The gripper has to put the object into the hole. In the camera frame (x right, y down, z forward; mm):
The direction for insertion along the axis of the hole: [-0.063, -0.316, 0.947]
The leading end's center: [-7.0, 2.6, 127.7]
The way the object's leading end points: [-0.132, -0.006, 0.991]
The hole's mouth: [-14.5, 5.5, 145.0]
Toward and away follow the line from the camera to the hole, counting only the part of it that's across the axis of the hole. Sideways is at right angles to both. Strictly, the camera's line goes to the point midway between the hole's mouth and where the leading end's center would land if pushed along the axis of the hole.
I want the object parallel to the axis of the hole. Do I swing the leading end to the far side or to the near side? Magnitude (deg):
18 deg to the near side
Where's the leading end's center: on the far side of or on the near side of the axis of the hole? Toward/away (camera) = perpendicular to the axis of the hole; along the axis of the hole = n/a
near side
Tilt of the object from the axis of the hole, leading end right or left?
left
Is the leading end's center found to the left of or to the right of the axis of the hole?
right
